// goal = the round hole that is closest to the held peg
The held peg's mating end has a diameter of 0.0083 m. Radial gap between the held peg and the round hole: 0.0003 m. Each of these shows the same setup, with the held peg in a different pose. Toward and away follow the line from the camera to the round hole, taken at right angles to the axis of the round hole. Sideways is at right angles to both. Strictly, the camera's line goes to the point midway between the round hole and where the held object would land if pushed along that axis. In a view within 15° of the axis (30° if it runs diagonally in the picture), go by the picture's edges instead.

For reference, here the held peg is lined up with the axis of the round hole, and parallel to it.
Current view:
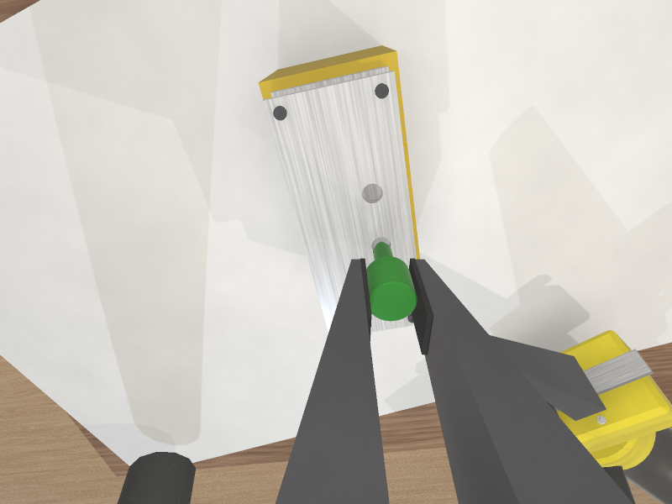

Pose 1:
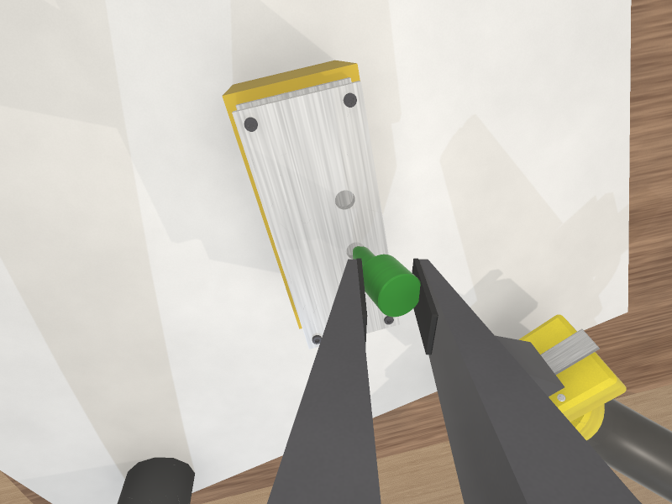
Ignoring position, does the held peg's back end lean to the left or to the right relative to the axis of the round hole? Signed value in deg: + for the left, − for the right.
-10
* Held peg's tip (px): [357, 250]
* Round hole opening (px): [355, 250]
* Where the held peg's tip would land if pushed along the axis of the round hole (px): [355, 247]
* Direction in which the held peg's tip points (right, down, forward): [-0.33, -0.41, 0.85]

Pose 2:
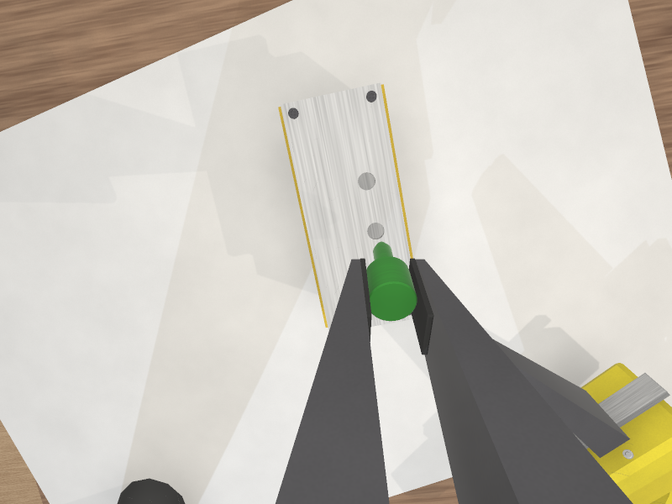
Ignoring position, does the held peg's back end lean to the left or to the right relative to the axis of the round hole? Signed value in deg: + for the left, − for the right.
-1
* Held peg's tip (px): [381, 245]
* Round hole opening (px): [375, 231]
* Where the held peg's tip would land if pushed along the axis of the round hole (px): [377, 239]
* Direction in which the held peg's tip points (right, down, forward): [0.00, -0.51, 0.86]

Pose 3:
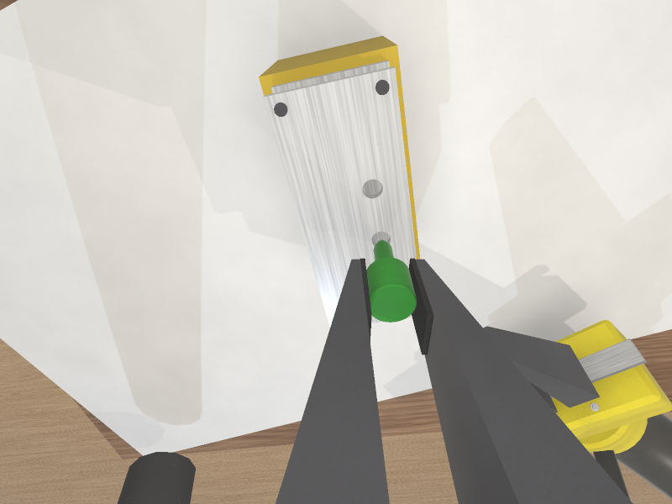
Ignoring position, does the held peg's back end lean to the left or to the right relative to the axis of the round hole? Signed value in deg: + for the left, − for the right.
0
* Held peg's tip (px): [381, 244]
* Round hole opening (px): [381, 239]
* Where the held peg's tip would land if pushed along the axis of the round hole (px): [381, 239]
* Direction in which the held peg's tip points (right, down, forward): [0.01, -0.55, 0.84]

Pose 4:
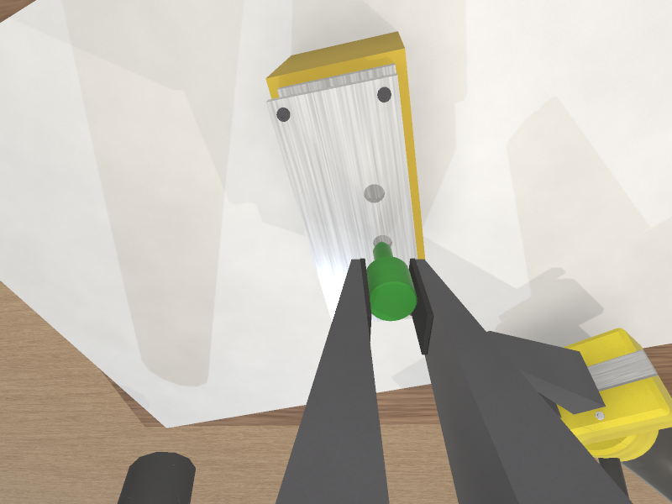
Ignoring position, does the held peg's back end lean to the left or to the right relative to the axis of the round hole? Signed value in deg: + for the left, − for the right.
-5
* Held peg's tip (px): [381, 245]
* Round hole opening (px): [382, 243]
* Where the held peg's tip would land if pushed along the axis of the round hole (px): [381, 241]
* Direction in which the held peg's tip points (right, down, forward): [0.00, -0.51, 0.86]

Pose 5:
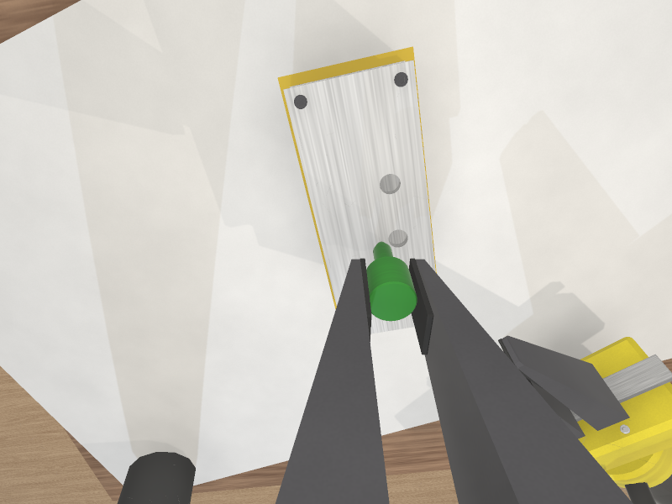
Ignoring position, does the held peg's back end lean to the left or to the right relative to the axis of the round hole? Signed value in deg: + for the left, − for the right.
1
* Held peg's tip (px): [381, 245]
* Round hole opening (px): [398, 238]
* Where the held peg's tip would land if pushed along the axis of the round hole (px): [381, 245]
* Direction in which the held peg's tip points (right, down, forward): [0.00, -0.51, 0.86]

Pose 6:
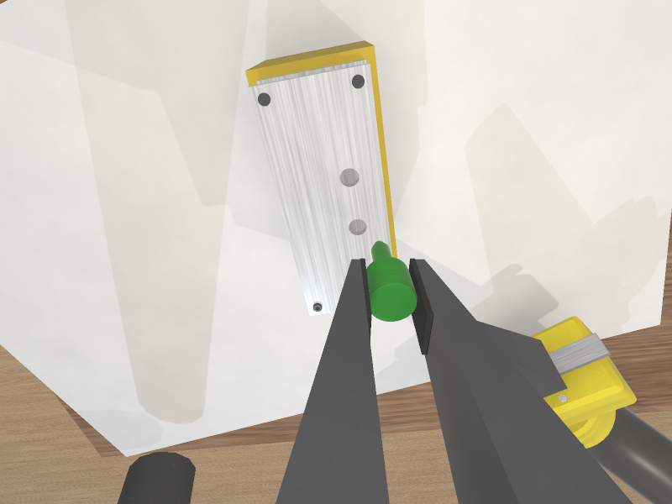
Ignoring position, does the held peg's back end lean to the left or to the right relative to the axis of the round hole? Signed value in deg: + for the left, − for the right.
-1
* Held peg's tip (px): [379, 244]
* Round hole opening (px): [357, 227]
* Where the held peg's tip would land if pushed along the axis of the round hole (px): [375, 228]
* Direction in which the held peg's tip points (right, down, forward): [-0.03, -0.53, 0.85]

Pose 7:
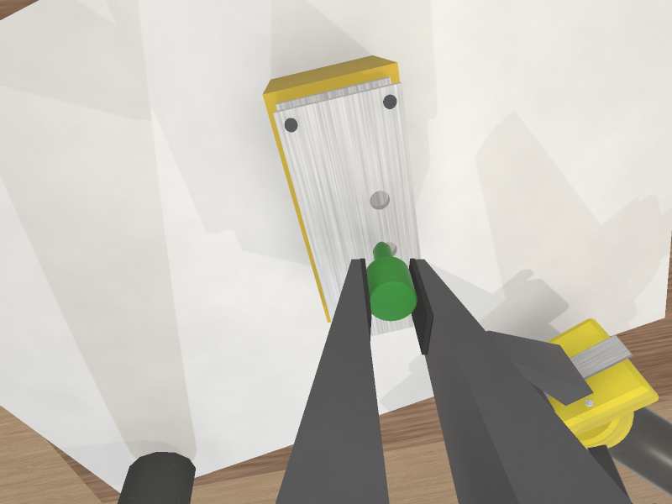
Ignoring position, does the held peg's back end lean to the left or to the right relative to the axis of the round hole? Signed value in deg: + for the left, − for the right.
5
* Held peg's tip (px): [381, 245]
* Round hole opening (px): [387, 250]
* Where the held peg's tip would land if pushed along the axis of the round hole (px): [379, 242]
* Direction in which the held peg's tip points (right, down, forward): [0.00, -0.51, 0.86]
